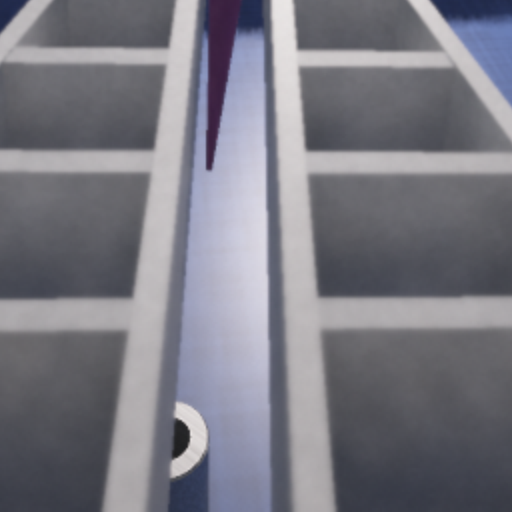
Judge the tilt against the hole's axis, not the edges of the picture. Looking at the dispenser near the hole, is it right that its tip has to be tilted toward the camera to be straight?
No

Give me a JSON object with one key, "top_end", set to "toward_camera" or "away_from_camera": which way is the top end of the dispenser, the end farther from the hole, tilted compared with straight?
{"top_end": "away_from_camera"}

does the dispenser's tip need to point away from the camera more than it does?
yes

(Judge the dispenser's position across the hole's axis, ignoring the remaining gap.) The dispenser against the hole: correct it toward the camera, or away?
away

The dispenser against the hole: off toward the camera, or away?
toward the camera

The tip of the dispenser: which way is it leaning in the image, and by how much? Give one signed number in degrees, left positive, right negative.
5°

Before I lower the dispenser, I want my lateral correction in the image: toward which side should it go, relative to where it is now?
The left.

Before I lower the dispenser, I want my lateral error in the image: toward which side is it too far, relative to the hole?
The right.

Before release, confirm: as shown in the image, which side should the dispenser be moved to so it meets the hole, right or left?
Left
